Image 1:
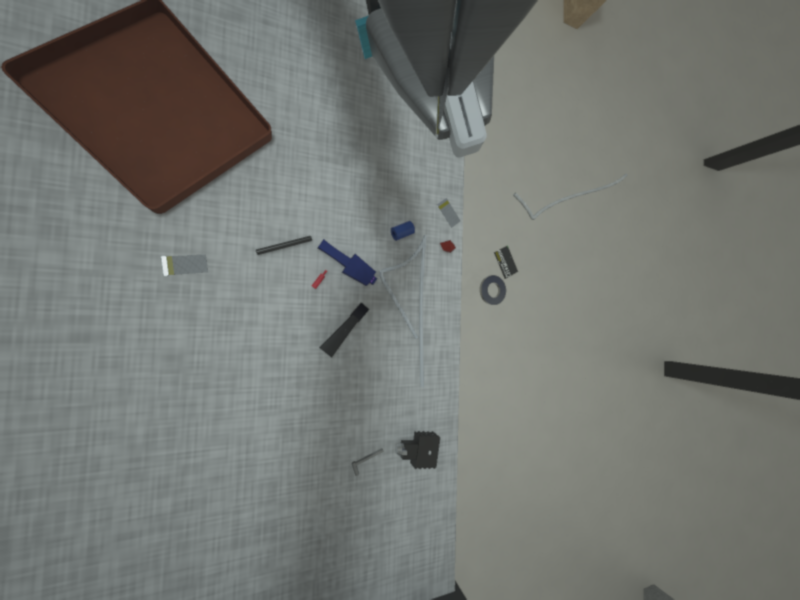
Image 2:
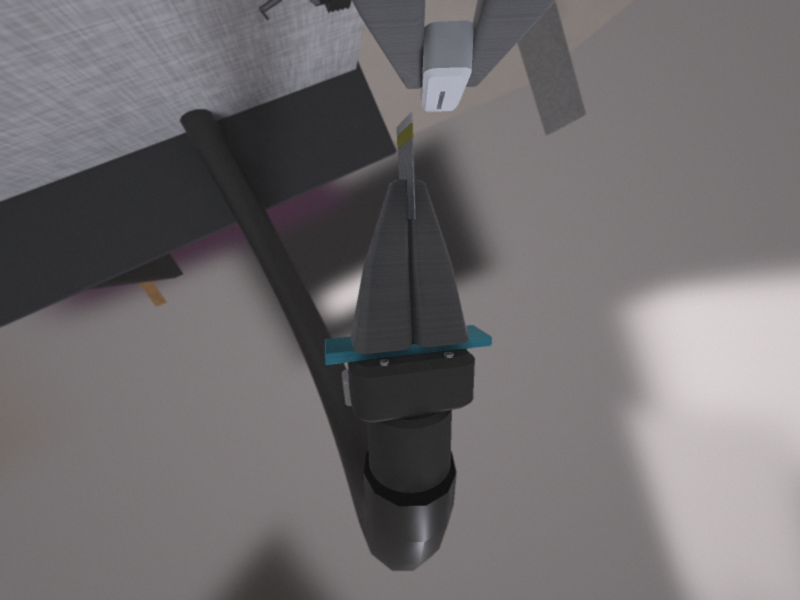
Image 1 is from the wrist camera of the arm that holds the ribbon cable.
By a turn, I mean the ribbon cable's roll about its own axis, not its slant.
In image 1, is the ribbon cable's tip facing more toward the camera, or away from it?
away

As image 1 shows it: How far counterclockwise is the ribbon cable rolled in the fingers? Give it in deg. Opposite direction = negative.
-3

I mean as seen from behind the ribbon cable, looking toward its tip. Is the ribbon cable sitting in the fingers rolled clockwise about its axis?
yes

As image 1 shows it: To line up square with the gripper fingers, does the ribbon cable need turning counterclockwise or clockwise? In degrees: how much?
3° counterclockwise
